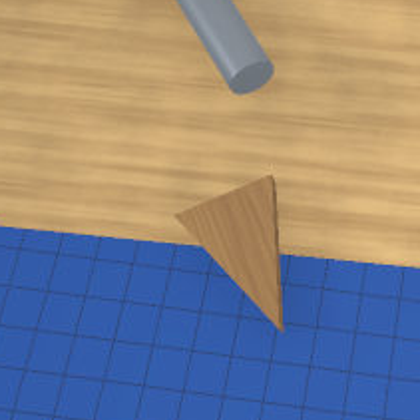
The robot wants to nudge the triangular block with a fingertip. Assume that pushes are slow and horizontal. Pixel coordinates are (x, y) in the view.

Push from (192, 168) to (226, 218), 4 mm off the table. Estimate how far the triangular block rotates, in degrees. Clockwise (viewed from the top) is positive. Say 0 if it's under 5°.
0
